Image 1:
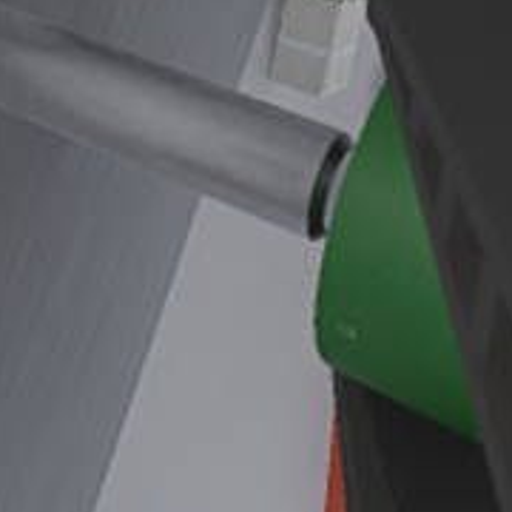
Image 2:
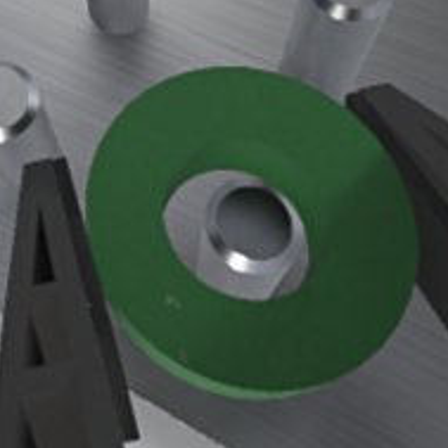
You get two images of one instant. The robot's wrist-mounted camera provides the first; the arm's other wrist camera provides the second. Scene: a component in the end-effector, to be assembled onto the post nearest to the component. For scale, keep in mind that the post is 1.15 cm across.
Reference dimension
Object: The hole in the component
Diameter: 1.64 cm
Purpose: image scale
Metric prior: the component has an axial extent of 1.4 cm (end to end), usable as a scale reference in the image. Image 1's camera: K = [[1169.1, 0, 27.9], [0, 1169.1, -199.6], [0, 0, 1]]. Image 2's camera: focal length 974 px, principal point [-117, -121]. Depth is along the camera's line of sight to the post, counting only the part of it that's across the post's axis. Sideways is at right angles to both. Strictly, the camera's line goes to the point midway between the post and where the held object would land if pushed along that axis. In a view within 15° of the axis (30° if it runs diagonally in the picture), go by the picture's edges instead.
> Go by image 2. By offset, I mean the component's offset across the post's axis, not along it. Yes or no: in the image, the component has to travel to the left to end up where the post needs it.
No
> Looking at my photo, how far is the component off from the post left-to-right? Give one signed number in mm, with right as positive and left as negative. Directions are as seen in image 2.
-3.2 mm
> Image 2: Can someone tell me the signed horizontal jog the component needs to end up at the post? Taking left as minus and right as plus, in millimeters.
+3.2 mm
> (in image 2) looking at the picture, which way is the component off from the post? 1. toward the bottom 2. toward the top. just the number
1
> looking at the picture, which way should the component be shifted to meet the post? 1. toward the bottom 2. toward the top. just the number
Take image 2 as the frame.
2
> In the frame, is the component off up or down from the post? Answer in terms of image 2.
down
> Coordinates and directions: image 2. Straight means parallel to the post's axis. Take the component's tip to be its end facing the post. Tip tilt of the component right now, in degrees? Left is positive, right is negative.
+2°
